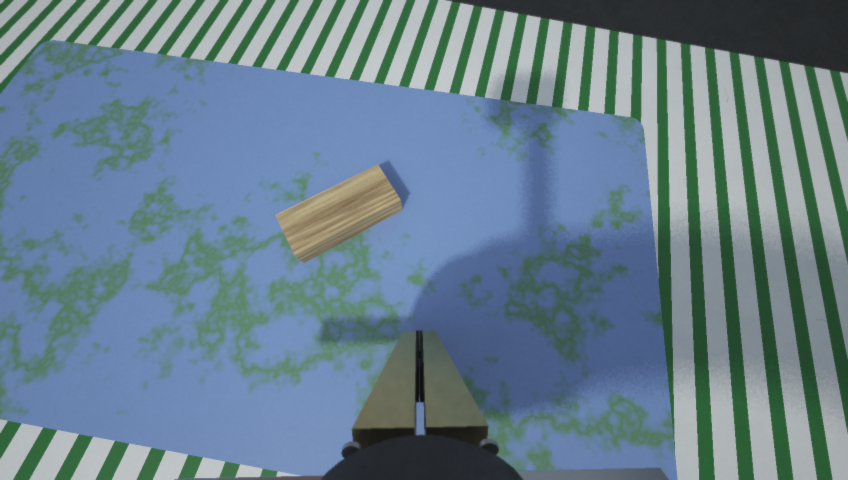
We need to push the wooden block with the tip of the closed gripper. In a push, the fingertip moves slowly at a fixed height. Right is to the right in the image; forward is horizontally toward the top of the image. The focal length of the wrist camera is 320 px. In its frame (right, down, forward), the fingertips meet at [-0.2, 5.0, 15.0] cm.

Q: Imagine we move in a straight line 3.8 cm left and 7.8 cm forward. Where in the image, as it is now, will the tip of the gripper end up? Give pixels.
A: [351, 198]

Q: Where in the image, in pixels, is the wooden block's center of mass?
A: [341, 212]

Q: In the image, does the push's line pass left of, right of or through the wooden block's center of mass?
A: Right of it

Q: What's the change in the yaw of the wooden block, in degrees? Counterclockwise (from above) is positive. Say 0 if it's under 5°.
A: 40
